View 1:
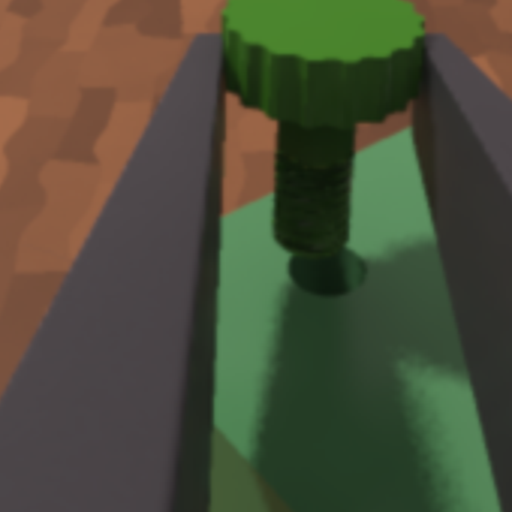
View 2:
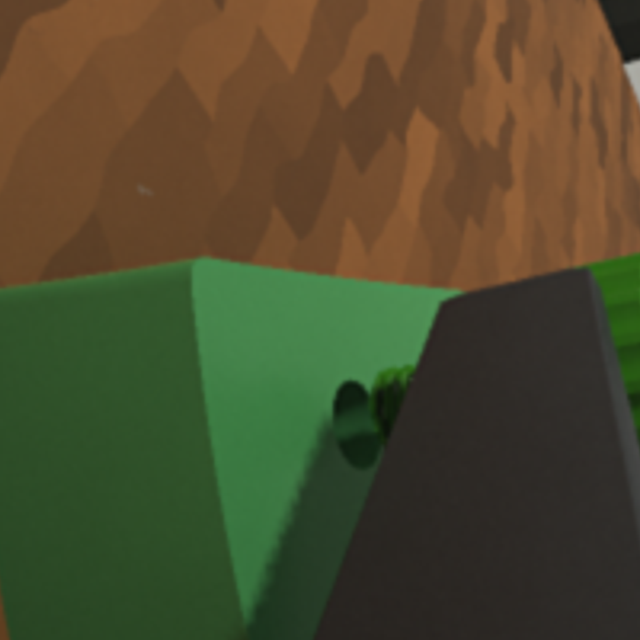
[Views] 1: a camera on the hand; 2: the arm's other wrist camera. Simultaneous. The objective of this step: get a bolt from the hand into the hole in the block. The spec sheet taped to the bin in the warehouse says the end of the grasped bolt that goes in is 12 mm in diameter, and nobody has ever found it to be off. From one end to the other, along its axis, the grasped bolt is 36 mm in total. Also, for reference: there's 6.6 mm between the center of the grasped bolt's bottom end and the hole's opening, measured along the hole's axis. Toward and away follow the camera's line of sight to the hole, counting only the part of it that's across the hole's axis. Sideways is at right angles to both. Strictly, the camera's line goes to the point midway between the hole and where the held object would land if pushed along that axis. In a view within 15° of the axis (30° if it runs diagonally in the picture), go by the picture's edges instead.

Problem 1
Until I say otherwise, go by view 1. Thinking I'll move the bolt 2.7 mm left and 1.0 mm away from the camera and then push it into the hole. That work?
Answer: No. That move goes the wrong way. Swing the bolt's back end 2° left, pivoting on its tip. Move the bolt 2.7 mm right and 1.0 mm away from the camera. Then push it straight in.
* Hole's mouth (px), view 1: (326, 268)
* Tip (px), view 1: (310, 234)
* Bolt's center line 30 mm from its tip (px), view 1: (320, 52)
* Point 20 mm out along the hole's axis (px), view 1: (329, 153)
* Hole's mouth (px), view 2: (357, 424)
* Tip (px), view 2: (391, 413)
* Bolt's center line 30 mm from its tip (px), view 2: (626, 379)
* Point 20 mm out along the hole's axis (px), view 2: (499, 406)
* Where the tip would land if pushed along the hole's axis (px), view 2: (345, 418)
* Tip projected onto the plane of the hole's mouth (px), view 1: (309, 272)

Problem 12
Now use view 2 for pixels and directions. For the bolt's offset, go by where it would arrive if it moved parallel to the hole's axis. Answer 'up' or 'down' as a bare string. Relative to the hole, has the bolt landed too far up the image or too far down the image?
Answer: up

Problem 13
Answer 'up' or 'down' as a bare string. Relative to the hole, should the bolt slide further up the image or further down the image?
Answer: down
